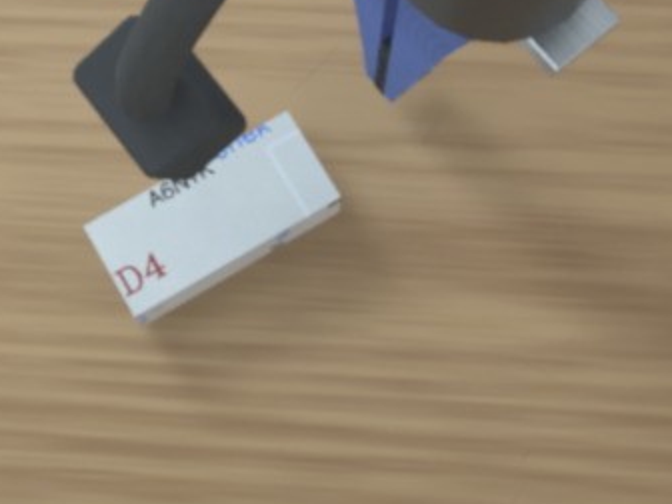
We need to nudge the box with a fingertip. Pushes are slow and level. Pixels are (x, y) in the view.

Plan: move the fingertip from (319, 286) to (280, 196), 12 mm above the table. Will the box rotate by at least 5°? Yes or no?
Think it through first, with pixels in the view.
In the view, it goes mostly up.
The center of mass is at (214, 218).
The push's line passes right of the center of mass.
Pushing up, right of the center of mass, turns it counterclockwise.
Answer: Yes
